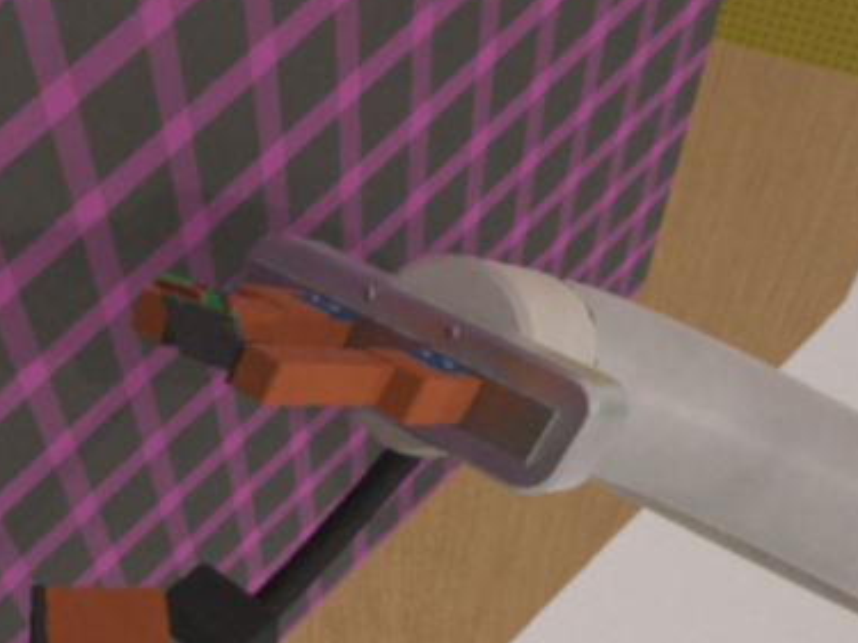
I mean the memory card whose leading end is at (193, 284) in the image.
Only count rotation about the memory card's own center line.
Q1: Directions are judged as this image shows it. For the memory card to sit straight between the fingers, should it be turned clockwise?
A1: Yes
